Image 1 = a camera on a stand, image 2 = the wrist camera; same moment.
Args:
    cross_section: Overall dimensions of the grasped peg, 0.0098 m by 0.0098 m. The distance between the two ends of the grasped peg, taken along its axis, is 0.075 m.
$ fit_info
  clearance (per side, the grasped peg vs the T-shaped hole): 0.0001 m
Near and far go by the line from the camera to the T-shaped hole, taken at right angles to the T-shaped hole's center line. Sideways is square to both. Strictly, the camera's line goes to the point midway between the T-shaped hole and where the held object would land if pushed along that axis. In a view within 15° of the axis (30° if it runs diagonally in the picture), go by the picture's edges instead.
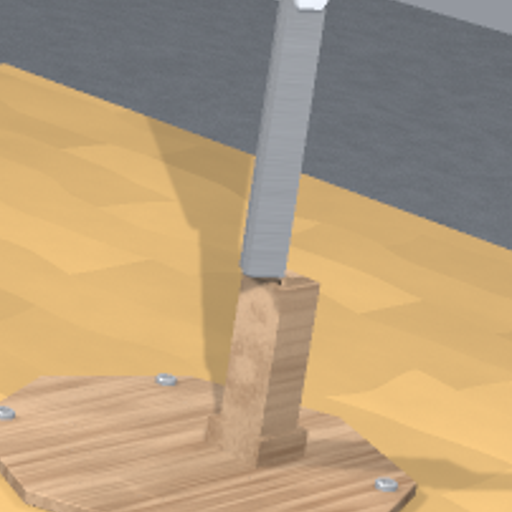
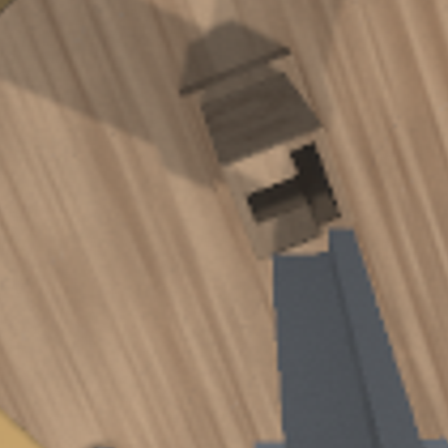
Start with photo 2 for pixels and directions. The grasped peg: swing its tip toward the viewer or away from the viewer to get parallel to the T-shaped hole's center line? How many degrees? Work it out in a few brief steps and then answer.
If it were straight, the grasped peg would be seen about 19° from end-on
It's seen about 15° from end-on
Its rear end leans 19 - 15 = 4° toward the viewer, so its tip points away from the viewer
Answer: 4° toward
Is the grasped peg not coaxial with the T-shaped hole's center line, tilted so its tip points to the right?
yes
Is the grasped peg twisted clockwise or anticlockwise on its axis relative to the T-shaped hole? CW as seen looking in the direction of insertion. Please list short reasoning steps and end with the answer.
Across its tip, its midline runs from (275, 267) to (349, 266)
Matched to the T-shaped hole, that would run from (277, 279) to (347, 254)
So it's rolled about 19° clockwise
Answer: clockwise
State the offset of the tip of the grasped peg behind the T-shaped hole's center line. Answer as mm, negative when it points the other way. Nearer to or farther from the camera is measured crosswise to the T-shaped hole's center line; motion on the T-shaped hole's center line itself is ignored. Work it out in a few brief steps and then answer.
Photo 2: tip at (312, 266), T-shaped hole at (289, 195)
Photo 1: tip at (255, 272), T-shaped hole at (281, 277)
Let g be the gap along the axis, d the offset away from photo 2's camera, and s the offset to the right in photo 2
s ≈ -1.3 mm
In photo 2 it looks 9.0 mm out along the axis: 0.28 g + 0.96 d + 0.01 s = 9.0
In photo 1 it looks 0.0 mm out along the axis: 0.96 g - 0.24 d - 0.16 s = 0.0
Solving: g = 2.0 mm, d = 8.8 mm
Answer: 8.8
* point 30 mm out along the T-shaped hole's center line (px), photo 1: (300, 156)
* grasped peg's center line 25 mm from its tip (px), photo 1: (271, 169)
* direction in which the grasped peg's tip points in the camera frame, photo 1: [-0.13, 0.98, 0.14]
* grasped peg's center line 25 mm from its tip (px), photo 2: (323, 327)
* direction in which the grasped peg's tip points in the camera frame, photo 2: [0.05, -0.33, 0.94]
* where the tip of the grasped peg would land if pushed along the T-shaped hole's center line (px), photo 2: (310, 262)
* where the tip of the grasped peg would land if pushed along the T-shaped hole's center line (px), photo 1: (254, 280)
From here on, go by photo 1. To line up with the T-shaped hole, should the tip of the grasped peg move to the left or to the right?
right
